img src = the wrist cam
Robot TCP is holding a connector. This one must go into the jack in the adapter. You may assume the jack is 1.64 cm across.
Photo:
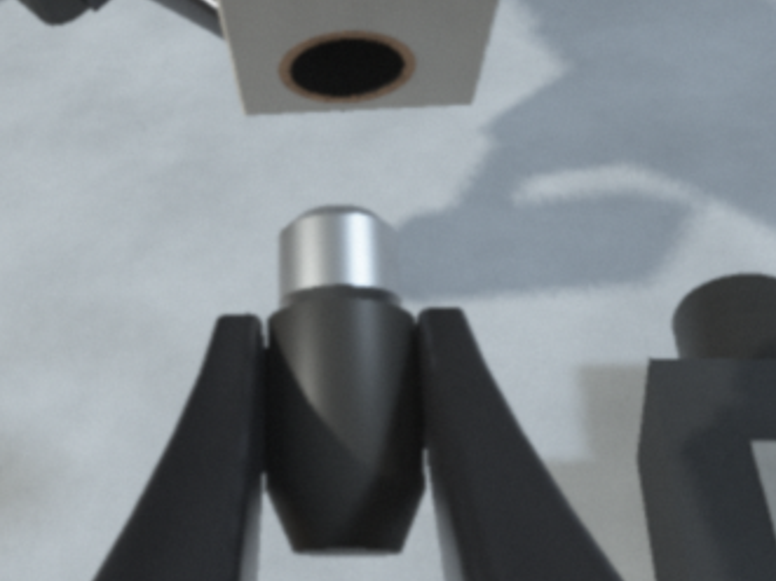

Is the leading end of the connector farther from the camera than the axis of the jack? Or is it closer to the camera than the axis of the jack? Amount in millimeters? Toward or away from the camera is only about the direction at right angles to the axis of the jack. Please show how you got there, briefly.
Tip at (337, 222), jack at (346, 69)
Gap along the axis ≈ 22.0 mm
Pushed straight in, it lands at (330, 80)
Its miss has a component of 9.7 px farther from the camera
Scale that way ≈ 3.65 px/mm
Offset = 9.7 / 3.65 = 2.7 mm
So: farther, 2.7 mm
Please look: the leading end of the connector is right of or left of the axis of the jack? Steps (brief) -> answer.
Tip at (337, 222), jack at (346, 69)
Gap along the axis ≈ 22.0 mm
Pushed straight in, it lands at (330, 80)
Its miss has a component of 16.5 px left
Scale that way ≈ 7.05 px/mm
Offset = 16.5 / 7.05 = 2.3 mm
So: left
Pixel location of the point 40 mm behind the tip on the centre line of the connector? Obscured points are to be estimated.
(346, 543)
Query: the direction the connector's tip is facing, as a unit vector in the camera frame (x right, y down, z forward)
[0.01, -0.90, 0.44]
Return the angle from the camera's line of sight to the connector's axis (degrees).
66°
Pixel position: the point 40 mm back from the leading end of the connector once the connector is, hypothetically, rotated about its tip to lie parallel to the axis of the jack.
(351, 544)
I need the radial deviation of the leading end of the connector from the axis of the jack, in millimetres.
3.5 mm
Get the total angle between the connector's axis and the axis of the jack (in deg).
2°
